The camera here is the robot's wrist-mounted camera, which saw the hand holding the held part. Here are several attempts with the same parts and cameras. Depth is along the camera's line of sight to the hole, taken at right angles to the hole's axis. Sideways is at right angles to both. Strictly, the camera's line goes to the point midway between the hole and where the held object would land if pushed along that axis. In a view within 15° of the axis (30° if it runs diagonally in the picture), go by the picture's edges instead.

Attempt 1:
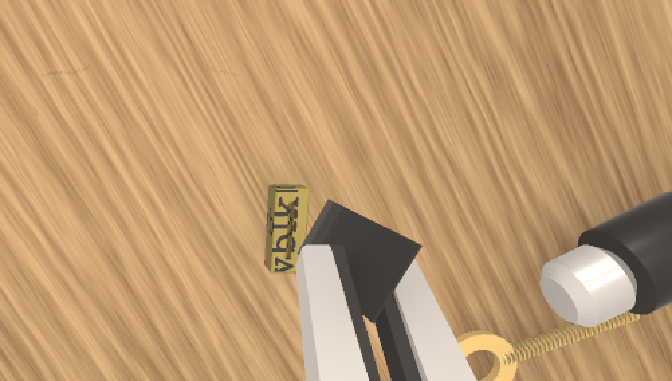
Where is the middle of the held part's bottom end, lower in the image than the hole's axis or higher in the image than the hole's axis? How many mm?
4 mm higher

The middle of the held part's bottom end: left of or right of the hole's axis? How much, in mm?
2 mm right

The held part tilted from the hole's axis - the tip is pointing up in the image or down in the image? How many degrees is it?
0°

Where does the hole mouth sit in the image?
[290, 232]

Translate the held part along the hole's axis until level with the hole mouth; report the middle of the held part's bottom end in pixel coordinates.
[297, 215]

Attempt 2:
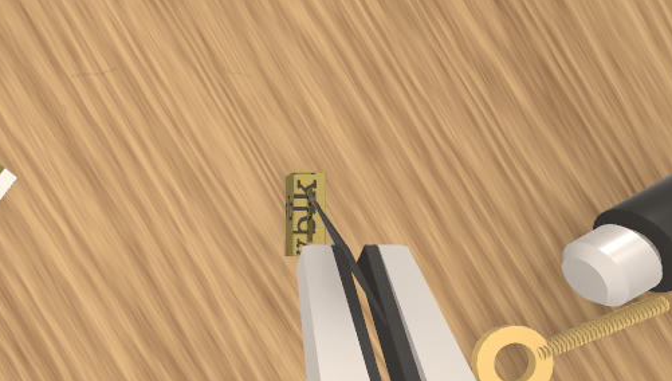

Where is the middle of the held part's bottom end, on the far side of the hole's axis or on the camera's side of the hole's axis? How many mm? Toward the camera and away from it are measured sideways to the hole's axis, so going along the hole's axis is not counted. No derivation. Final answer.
3 mm to the camera's side

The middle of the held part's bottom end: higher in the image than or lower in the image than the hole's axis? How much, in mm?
3 mm lower

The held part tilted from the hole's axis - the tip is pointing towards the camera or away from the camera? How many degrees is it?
12° away

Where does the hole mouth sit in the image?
[310, 213]

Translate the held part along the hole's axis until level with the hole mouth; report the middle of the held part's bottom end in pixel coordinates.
[302, 228]

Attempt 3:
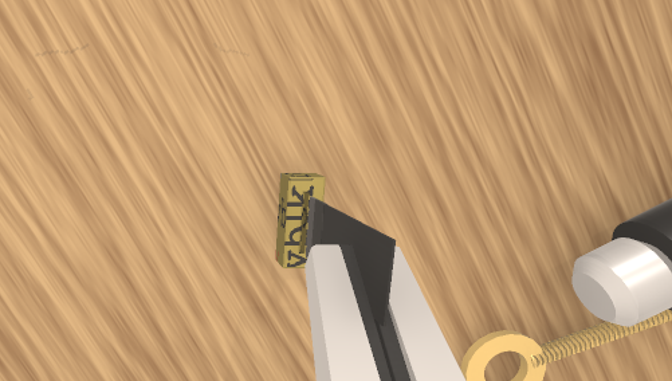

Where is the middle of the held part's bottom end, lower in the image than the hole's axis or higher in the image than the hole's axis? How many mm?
0 mm

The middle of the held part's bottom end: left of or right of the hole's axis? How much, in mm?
0 mm

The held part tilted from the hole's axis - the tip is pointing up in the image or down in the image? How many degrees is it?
0°

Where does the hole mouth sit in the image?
[304, 223]

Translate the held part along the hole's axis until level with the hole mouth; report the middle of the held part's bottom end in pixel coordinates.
[304, 223]

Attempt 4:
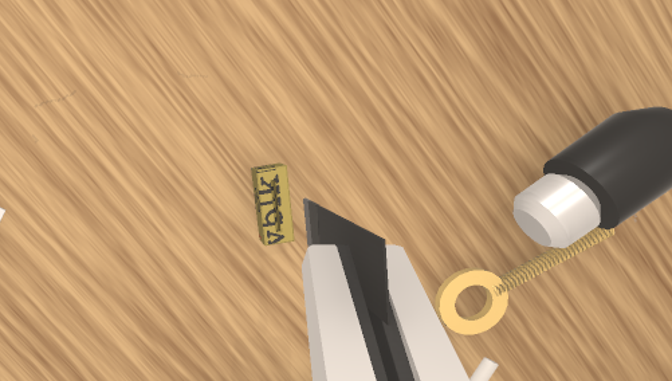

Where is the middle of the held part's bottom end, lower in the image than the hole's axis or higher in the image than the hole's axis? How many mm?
0 mm

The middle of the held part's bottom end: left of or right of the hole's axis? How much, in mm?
0 mm

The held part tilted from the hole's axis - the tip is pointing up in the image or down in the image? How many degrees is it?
0°

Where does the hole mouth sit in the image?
[276, 206]

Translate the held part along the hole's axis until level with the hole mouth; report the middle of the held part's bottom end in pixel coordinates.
[276, 206]

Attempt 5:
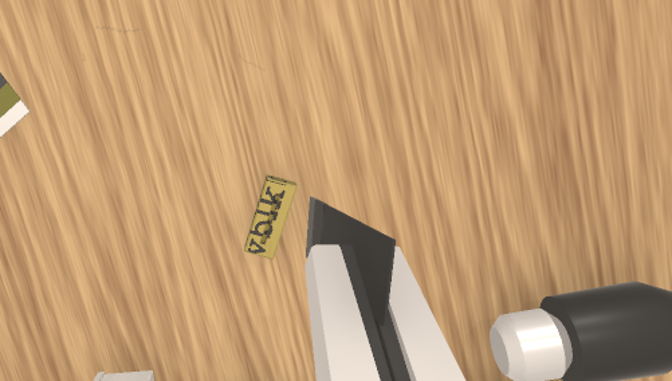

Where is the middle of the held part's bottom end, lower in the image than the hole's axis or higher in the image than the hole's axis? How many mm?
4 mm higher

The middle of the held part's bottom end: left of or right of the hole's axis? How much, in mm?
8 mm right

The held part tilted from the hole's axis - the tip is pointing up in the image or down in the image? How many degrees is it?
0°

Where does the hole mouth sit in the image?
[270, 219]

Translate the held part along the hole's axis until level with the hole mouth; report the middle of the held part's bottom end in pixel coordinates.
[300, 205]

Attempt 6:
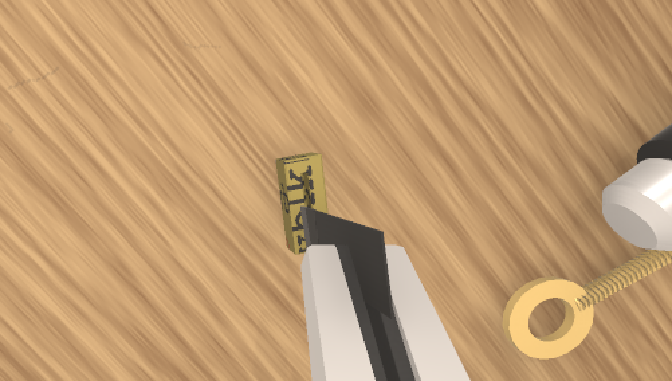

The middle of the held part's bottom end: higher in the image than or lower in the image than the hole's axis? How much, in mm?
6 mm lower

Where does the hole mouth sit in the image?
[308, 205]

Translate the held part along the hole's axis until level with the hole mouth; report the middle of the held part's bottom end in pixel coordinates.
[305, 235]
